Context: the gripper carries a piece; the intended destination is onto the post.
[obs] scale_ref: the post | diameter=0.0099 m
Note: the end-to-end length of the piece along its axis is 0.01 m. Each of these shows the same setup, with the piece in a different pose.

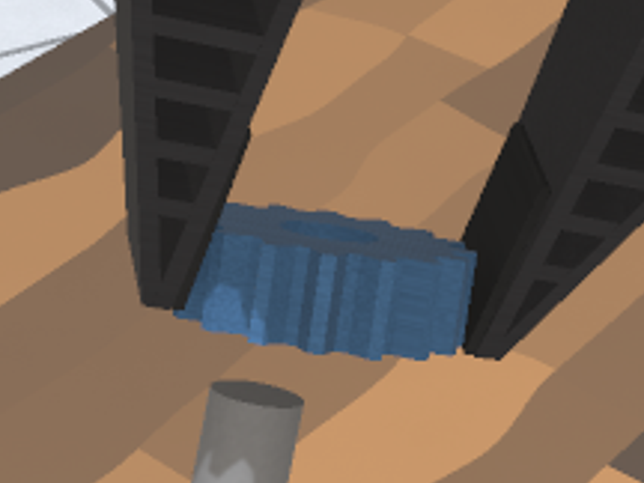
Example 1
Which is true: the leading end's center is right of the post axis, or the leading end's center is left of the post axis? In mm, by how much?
right, 4 mm

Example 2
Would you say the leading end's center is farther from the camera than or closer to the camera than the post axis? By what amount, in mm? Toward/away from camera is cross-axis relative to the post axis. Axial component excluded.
closer, 4 mm

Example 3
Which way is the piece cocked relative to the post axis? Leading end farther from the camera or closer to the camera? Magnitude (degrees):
closer, 1 deg

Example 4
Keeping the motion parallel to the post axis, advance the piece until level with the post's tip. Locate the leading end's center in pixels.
(298, 410)

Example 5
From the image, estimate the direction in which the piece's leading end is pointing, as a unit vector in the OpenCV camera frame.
[-0.16, 0.98, 0.14]

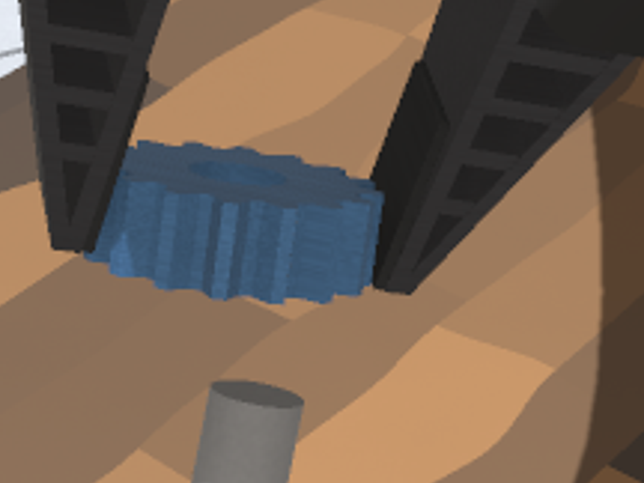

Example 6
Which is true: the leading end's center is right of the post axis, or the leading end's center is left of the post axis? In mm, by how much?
left, 6 mm

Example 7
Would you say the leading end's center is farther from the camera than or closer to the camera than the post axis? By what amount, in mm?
farther, 3 mm

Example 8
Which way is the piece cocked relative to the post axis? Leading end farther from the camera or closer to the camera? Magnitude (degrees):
farther, 2 deg

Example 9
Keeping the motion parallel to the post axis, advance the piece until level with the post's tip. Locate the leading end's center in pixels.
(204, 376)

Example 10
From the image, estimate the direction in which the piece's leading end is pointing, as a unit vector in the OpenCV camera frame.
[-0.15, 0.97, 0.21]

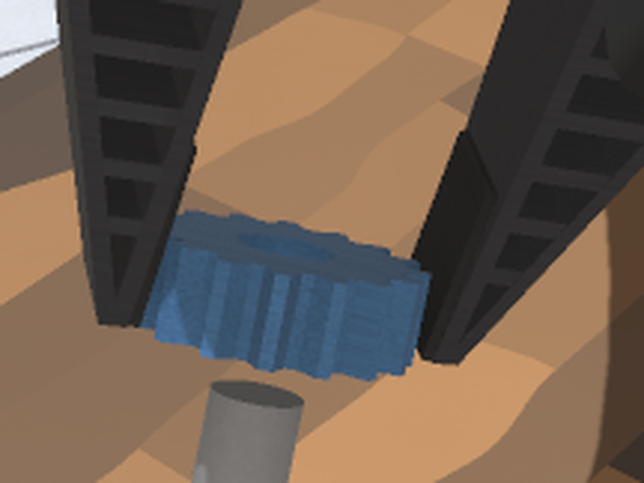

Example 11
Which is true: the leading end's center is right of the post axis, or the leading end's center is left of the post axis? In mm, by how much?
0 mm

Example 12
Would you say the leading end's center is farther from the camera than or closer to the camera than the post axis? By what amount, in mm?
0 mm

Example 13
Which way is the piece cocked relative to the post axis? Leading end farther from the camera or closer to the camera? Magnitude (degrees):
0 deg

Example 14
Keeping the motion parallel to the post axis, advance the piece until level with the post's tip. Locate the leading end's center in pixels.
(257, 393)

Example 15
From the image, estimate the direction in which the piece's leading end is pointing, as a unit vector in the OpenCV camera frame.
[-0.21, 0.96, 0.16]

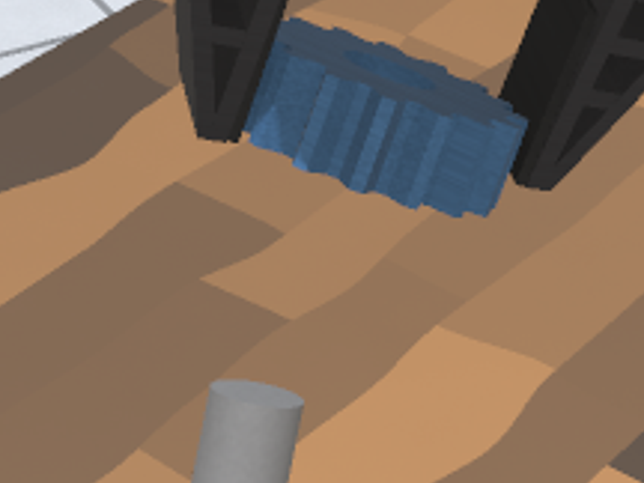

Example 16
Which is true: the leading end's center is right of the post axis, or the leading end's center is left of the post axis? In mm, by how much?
right, 5 mm

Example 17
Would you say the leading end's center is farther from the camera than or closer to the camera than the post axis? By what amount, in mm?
farther, 1 mm

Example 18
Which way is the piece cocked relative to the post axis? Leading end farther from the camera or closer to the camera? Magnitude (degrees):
farther, 4 deg

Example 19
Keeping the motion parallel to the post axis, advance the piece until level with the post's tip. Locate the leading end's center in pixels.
(308, 401)

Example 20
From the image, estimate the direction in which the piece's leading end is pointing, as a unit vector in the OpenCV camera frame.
[-0.36, 0.91, 0.22]

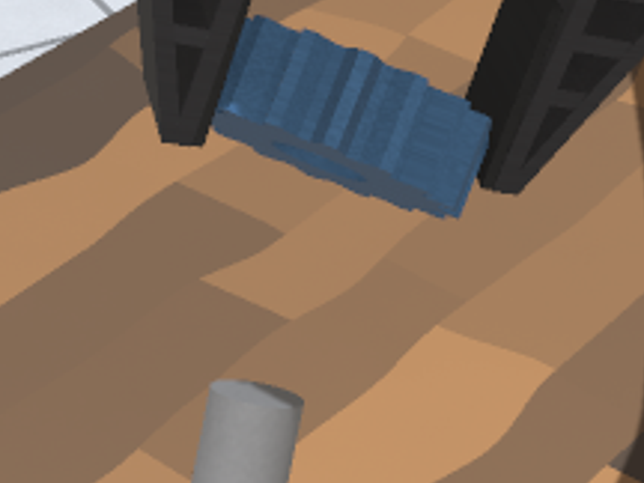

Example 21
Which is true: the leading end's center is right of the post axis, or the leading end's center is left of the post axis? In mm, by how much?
right, 2 mm

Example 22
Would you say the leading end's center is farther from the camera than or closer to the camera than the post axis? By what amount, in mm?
closer, 5 mm

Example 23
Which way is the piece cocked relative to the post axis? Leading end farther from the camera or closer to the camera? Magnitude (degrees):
closer, 15 deg

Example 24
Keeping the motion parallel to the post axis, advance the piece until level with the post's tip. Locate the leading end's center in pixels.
(270, 408)

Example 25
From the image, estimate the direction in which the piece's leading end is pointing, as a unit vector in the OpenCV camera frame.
[-0.36, 0.93, -0.11]

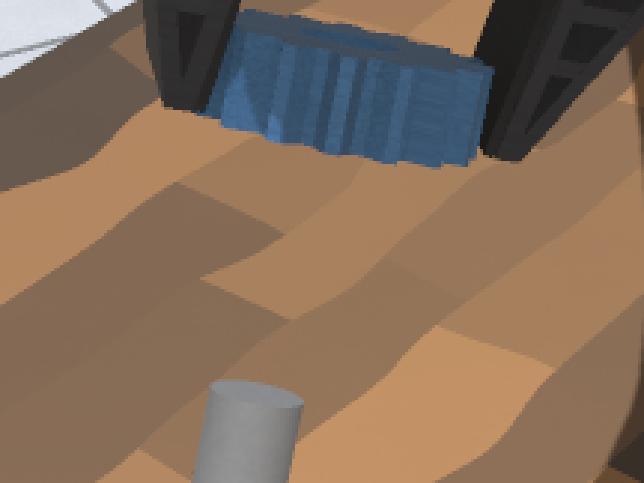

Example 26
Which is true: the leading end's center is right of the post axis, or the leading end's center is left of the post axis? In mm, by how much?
right, 2 mm

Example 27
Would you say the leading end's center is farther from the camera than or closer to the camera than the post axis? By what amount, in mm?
farther, 3 mm

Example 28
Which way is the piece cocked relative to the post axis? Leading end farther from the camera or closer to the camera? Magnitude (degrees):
farther, 1 deg

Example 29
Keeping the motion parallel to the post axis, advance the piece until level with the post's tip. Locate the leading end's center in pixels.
(280, 390)

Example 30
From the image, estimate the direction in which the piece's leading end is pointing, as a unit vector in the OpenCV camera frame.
[-0.20, 0.96, 0.18]

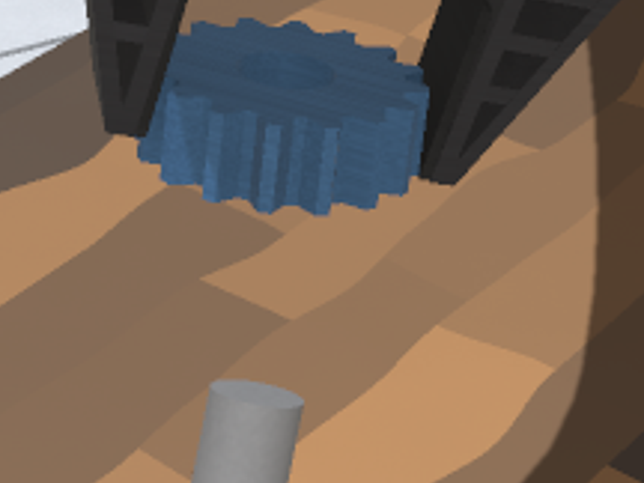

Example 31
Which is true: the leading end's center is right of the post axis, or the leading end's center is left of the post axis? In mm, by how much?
left, 3 mm

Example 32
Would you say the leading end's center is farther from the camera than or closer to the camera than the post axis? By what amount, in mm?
farther, 11 mm

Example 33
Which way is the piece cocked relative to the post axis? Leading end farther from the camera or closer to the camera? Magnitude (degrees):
farther, 15 deg

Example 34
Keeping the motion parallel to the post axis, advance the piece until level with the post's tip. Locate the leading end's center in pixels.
(236, 364)

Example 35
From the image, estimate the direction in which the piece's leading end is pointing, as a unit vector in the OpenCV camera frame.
[-0.15, 0.90, 0.42]
